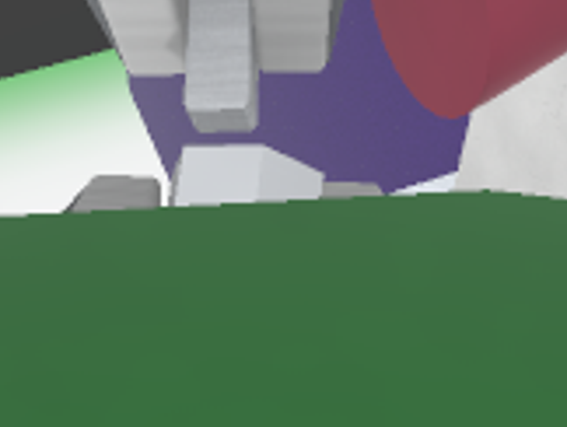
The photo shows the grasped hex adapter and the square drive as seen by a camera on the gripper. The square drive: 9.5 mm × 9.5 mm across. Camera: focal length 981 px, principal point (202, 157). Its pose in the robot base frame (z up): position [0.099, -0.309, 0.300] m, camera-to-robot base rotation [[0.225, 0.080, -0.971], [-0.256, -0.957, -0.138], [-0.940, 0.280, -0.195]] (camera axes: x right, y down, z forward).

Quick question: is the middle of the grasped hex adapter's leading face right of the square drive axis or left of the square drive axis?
right
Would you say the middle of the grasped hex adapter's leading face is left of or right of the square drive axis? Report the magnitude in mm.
right, 3.7 mm
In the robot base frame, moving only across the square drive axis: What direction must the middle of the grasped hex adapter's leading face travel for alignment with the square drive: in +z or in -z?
+z
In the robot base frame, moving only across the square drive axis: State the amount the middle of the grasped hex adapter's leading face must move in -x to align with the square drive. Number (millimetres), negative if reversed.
-0.7
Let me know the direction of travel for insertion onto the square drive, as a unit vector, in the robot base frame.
[-0.45, 0.82, -0.36]
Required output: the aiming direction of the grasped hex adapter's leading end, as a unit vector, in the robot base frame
[-0.39, 0.79, -0.47]
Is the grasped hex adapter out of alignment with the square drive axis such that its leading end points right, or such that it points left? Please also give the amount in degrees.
right, 6.6°
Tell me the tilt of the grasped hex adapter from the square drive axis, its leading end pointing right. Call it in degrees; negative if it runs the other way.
6.6
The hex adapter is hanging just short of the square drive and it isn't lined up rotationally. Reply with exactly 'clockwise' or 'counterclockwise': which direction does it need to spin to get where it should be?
clockwise
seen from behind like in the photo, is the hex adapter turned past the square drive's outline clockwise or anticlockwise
anticlockwise
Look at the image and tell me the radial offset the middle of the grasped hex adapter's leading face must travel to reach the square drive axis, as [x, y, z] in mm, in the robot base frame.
[0.7, 2.0, 3.6]
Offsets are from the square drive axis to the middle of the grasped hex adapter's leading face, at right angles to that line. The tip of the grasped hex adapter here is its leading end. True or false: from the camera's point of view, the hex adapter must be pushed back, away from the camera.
False
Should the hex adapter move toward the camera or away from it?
toward
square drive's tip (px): (221, 120)
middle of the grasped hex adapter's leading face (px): (246, 171)
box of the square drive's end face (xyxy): [189, 107, 252, 133]
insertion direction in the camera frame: [0.03, -0.92, 0.39]
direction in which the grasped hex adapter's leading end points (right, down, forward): [0.15, -0.92, 0.36]
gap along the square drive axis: 7.1 mm
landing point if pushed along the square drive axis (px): (246, 126)
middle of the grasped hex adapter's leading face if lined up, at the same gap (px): (220, 166)
